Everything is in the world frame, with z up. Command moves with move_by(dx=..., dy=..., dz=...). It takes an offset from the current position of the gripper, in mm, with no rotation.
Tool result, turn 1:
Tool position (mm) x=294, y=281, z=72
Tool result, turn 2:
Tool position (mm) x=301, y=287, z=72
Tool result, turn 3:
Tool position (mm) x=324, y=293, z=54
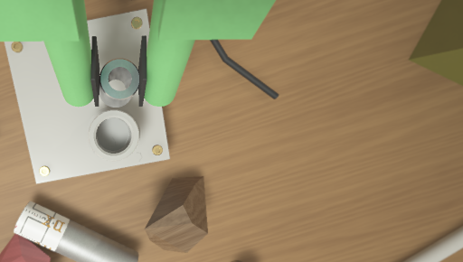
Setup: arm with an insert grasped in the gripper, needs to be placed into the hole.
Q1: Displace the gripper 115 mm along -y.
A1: move_by(dx=0, dy=-115, dz=0)
